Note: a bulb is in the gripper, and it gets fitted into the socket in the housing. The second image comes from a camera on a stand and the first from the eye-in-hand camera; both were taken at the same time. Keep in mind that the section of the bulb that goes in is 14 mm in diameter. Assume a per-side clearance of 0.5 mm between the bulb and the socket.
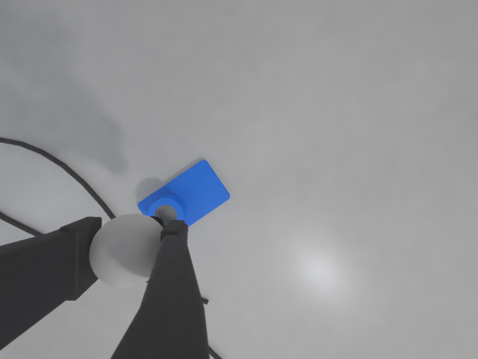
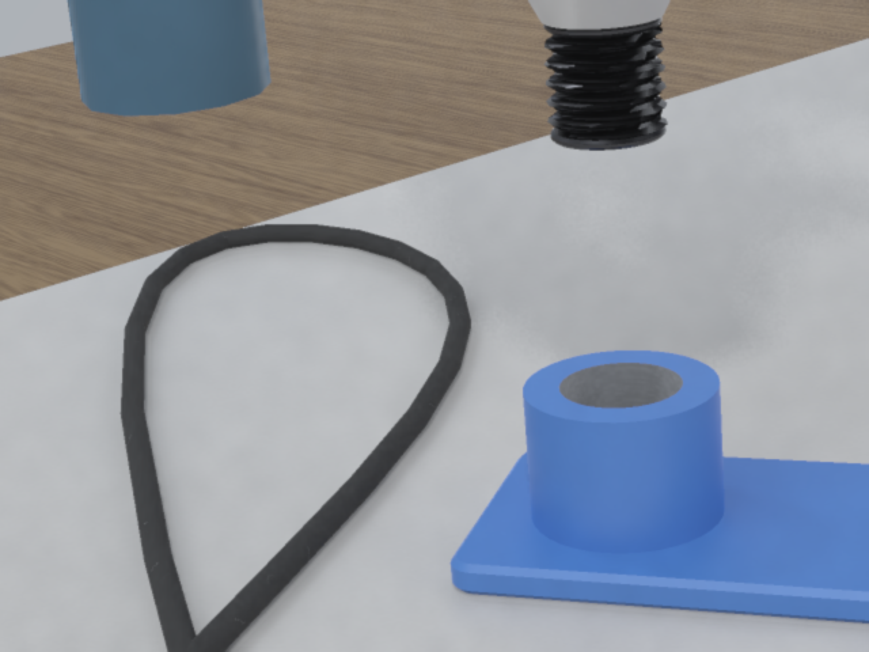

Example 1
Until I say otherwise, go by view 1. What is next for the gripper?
It's lined up and straight, so slide it straight in.
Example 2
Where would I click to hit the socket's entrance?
(165, 215)
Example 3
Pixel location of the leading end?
(153, 228)
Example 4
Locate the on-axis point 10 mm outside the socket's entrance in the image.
(162, 219)
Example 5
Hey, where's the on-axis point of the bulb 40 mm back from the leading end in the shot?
(122, 257)
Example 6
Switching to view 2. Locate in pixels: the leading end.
(608, 136)
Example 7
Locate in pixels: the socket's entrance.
(620, 384)
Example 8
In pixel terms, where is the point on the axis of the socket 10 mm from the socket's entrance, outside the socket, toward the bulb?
(616, 307)
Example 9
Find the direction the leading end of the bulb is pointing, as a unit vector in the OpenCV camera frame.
[0.08, 0.94, 0.33]
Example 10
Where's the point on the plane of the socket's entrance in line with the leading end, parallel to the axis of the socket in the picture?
(621, 385)
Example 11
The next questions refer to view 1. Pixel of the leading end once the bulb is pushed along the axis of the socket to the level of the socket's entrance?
(166, 215)
